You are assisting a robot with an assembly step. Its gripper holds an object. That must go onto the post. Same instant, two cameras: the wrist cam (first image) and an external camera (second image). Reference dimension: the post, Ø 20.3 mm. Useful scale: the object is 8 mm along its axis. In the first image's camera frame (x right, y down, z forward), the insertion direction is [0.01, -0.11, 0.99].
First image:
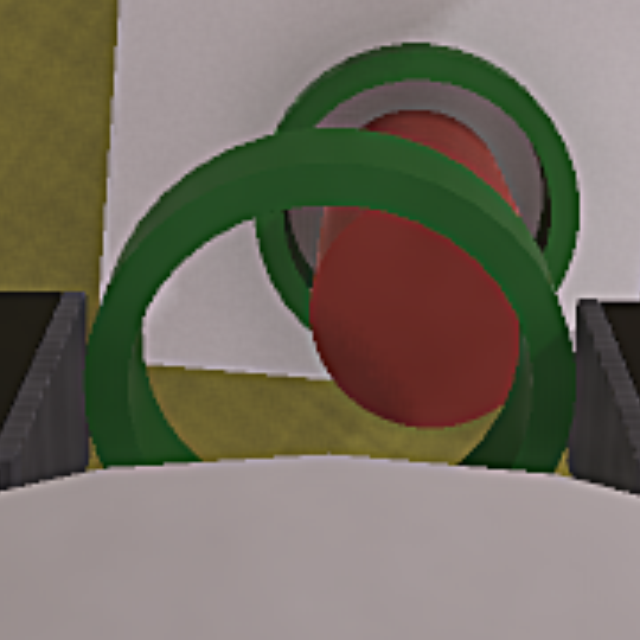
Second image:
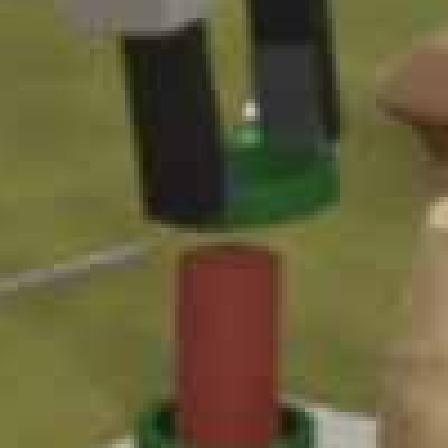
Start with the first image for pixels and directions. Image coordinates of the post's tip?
(430,312)

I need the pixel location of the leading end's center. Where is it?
(331,342)

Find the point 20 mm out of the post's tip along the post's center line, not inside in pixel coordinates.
(442,404)

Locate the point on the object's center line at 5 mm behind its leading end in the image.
(331,375)

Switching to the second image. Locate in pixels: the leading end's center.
(250,205)

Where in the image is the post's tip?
(228,259)

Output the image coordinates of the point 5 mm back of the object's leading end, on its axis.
(246,180)

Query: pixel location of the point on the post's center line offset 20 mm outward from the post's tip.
(230,159)

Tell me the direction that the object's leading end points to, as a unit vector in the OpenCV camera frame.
[0.15, 0.92, 0.37]

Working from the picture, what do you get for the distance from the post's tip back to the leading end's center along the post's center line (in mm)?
9 mm

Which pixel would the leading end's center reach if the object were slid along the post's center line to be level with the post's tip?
(249,247)

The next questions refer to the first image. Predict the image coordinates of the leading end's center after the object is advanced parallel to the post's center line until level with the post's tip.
(334,308)

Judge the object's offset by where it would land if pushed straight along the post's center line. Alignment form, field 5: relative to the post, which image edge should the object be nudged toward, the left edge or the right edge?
Right edge

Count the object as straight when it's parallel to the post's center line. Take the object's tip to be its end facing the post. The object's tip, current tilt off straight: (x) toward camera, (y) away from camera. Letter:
x

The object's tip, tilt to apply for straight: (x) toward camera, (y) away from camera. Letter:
y
